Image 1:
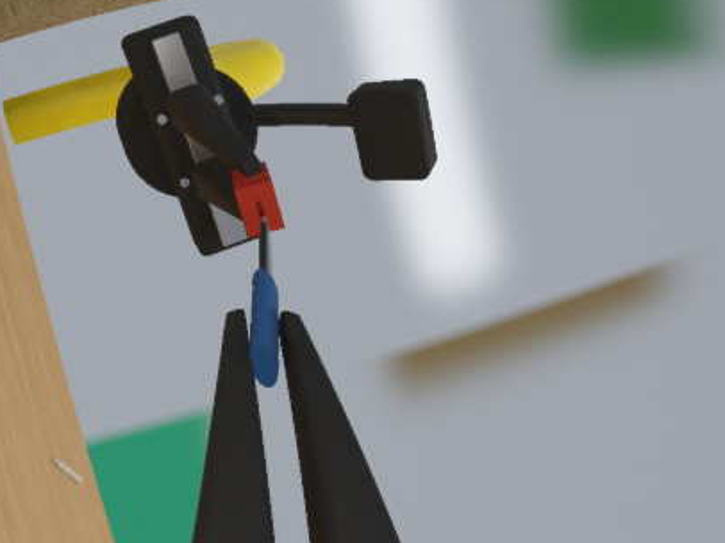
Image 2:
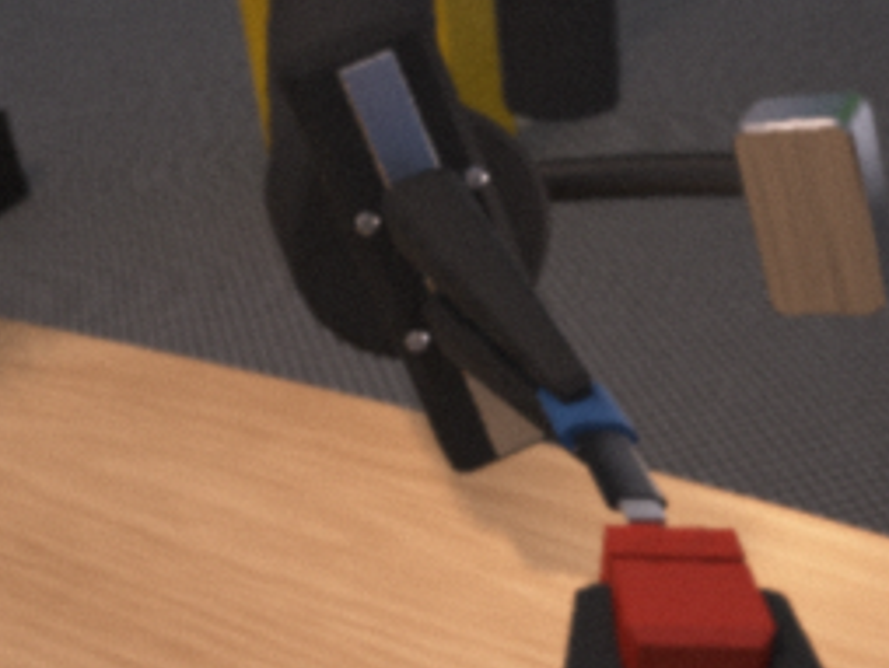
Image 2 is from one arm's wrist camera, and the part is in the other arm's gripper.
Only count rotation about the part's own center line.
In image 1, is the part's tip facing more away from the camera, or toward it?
away
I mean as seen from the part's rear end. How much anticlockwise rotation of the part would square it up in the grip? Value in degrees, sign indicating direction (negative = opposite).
-22
